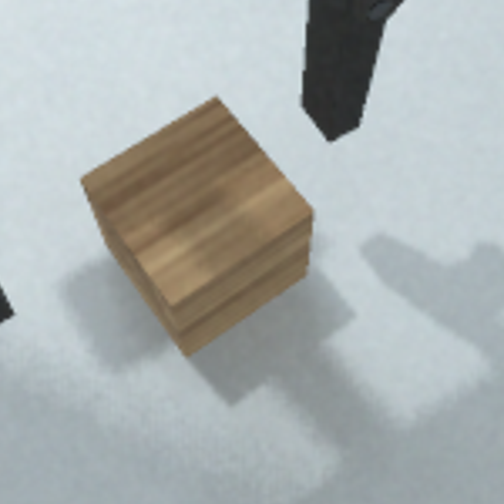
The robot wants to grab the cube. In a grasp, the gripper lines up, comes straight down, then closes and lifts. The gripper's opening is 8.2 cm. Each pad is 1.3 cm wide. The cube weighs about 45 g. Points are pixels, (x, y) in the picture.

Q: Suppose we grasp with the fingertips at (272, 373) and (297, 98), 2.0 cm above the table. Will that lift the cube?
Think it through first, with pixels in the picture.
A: Way in: clear.
The fingers overlap it by 2.2 cm from their tips.
They meet a corner or a slope.
That's too steep for friction to hold.
Answer: No.
